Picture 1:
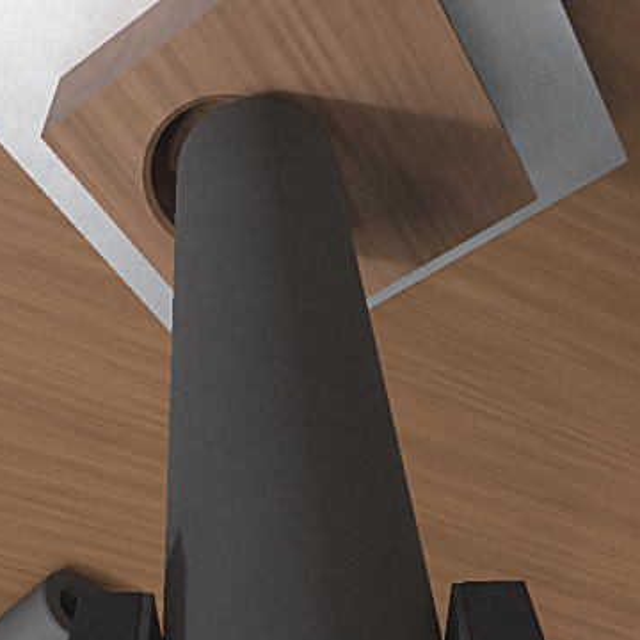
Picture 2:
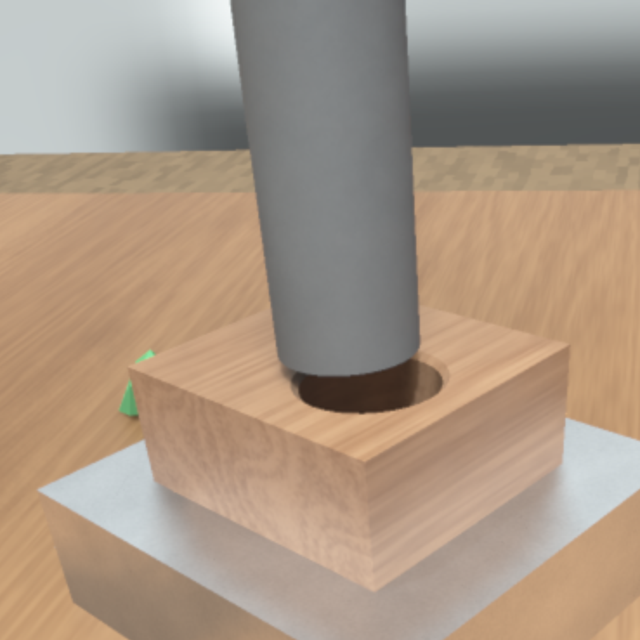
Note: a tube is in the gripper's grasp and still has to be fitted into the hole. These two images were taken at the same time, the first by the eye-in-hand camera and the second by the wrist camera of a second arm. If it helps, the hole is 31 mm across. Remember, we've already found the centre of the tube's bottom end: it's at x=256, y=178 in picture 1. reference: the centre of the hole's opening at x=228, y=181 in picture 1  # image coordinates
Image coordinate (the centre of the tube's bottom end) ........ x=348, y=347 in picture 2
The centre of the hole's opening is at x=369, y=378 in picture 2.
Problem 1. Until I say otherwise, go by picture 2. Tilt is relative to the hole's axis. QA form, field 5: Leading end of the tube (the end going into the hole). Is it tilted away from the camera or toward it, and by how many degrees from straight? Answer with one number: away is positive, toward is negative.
-2°
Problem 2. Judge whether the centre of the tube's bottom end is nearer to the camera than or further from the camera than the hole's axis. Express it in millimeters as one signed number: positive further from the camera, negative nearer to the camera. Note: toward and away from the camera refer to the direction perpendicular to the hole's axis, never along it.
4.9
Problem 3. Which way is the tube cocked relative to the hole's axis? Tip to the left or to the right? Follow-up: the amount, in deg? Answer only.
0°
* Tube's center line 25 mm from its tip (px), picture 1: x=263, y=243
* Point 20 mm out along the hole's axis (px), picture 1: x=228, y=231
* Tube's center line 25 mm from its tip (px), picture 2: x=337, y=224
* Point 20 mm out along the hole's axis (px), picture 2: x=363, y=283
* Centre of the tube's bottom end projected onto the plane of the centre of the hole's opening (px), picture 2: x=350, y=370
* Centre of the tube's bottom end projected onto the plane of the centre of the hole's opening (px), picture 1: x=256, y=166
